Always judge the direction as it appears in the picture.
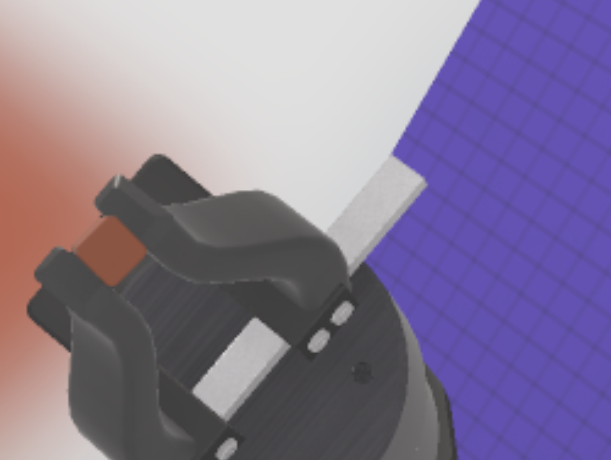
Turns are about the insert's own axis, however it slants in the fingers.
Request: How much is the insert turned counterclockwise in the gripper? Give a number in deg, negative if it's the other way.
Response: -5
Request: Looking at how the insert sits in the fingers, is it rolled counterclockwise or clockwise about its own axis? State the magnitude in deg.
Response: 5 deg clockwise
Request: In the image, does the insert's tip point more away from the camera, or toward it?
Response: toward
